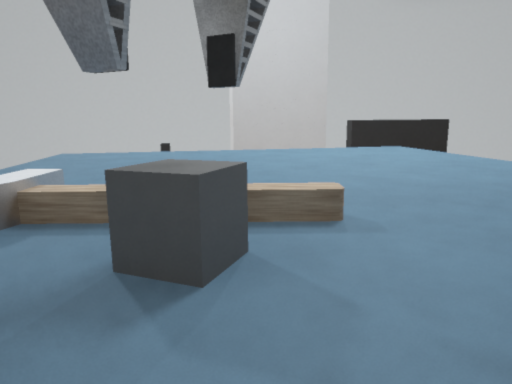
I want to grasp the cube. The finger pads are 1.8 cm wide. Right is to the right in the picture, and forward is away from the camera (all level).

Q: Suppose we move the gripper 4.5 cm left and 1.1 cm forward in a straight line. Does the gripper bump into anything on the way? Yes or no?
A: No
